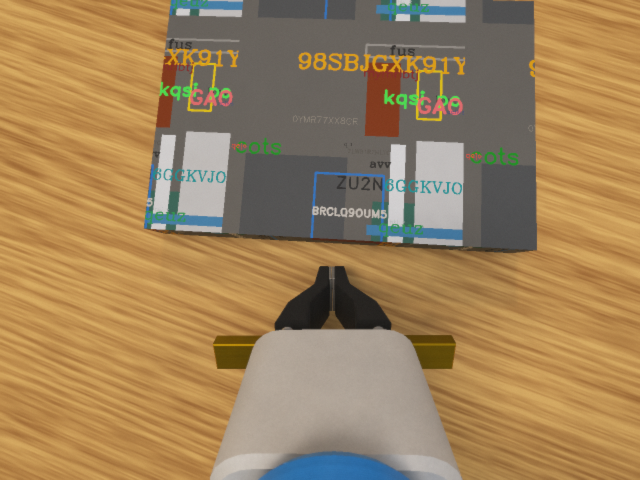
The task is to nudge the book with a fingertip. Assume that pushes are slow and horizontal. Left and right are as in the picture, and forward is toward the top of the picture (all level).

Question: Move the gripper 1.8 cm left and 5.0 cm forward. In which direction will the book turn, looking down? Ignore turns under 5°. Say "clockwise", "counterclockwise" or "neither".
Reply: clockwise
